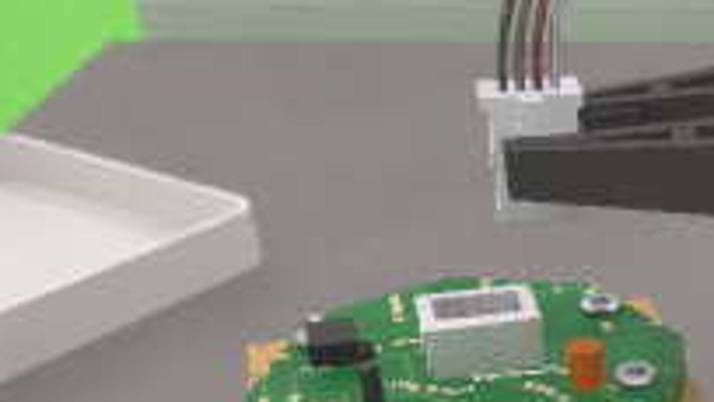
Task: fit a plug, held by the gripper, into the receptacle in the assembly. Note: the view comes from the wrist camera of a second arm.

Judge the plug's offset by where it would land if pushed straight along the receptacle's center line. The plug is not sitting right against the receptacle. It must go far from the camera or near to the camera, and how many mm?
Near to the camera, by 4.7 mm.
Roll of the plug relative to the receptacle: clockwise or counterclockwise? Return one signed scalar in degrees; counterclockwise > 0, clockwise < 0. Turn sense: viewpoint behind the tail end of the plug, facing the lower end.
-5
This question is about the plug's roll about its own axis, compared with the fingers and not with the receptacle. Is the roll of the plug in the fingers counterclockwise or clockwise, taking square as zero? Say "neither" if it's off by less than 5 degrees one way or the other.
neither
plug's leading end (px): (542, 213)
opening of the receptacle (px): (477, 305)
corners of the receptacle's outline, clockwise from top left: (430, 299), (516, 289), (524, 310), (435, 321)
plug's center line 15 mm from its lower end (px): (532, 116)
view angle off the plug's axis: 68 degrees
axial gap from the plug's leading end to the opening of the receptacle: 12.4 mm
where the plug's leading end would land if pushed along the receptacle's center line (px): (549, 287)
